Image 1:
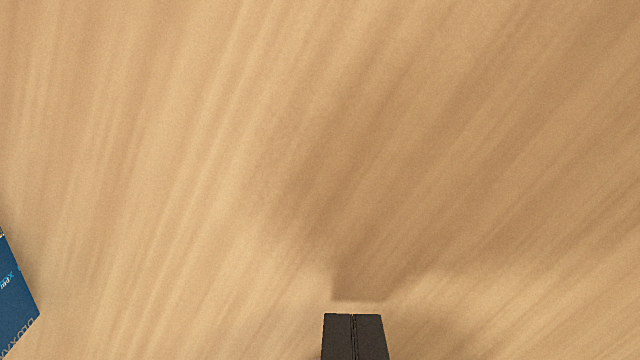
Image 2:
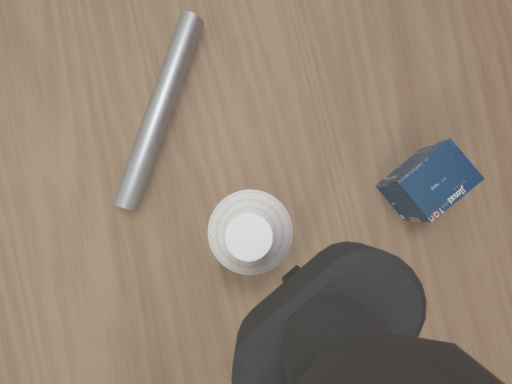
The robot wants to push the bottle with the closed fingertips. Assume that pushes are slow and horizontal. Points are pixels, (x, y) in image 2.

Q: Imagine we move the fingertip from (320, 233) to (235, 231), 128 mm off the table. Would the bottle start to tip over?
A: Yes
